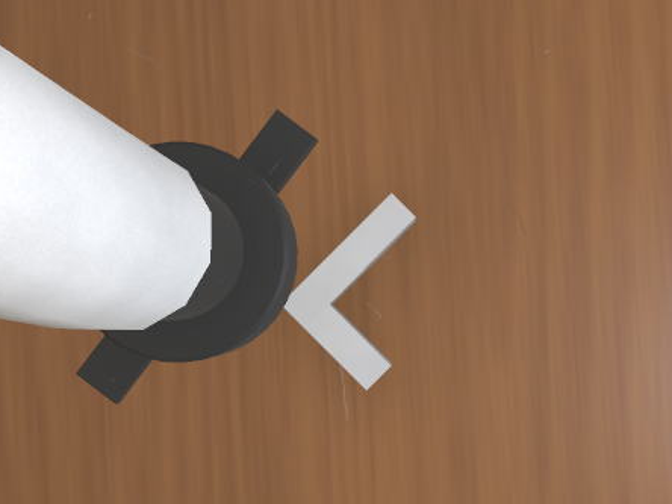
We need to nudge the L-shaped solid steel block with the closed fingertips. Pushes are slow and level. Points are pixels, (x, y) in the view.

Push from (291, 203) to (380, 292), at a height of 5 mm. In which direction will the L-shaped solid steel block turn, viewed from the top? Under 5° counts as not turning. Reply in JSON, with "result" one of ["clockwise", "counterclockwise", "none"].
{"result": "clockwise"}
